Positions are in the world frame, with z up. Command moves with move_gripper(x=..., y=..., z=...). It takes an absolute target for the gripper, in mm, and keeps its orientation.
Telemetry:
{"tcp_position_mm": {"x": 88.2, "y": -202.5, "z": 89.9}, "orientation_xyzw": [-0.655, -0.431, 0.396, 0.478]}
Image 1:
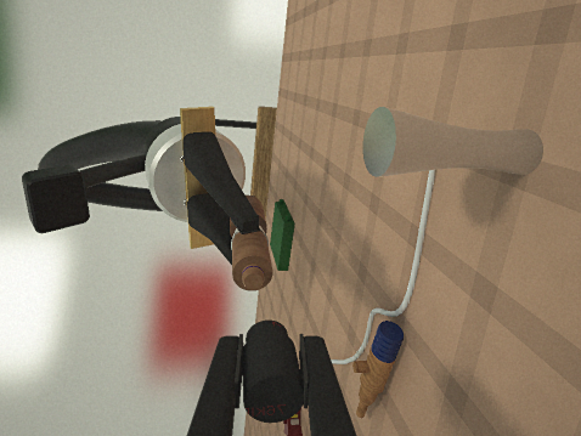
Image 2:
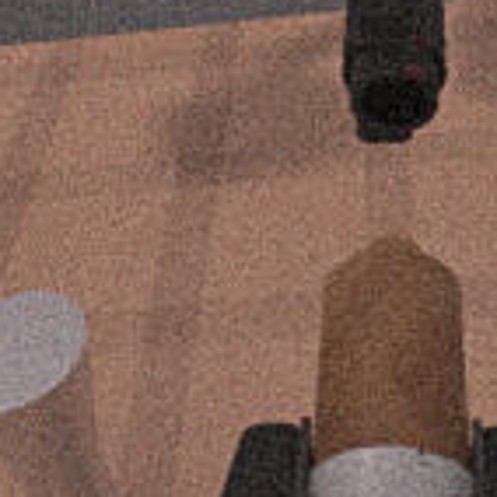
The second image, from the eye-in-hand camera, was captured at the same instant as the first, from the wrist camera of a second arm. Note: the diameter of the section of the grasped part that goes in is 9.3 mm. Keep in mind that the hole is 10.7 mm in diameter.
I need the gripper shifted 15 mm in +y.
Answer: move_gripper(x=88.2, y=-187.5, z=89.9)
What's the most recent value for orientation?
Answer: [-0.655, -0.431, 0.396, 0.478]
